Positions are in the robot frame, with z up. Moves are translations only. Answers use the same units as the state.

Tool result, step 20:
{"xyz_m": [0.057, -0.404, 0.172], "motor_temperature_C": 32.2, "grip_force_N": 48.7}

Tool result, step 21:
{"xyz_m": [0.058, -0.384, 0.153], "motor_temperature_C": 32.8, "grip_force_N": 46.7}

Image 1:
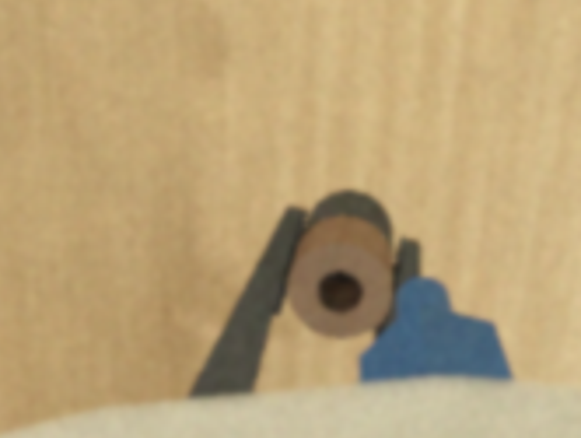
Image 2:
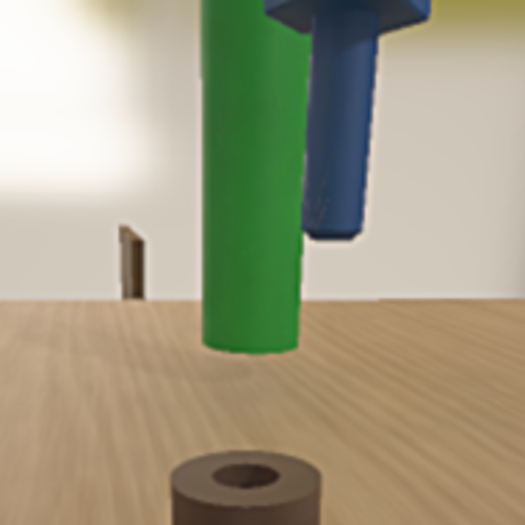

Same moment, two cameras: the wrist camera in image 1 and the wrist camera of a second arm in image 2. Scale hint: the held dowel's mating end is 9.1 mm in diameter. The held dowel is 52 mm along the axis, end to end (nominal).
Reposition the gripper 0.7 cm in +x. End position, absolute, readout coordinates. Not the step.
[0.065, -0.384, 0.153]
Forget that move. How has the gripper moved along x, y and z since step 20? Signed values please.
[0.001, 0.020, -0.019]
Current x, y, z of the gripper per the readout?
[0.058, -0.384, 0.153]
